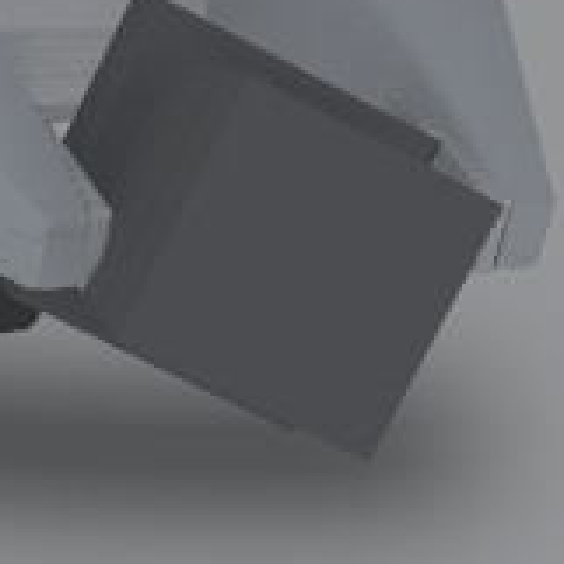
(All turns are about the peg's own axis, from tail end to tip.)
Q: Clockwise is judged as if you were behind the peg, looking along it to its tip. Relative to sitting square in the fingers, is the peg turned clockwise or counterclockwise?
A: Counterclockwise
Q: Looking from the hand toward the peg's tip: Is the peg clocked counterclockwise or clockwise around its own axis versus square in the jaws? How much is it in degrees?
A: 26° counterclockwise
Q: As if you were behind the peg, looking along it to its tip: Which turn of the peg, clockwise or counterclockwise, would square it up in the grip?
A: Clockwise
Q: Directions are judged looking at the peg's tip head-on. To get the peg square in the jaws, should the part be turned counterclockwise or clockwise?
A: Counterclockwise
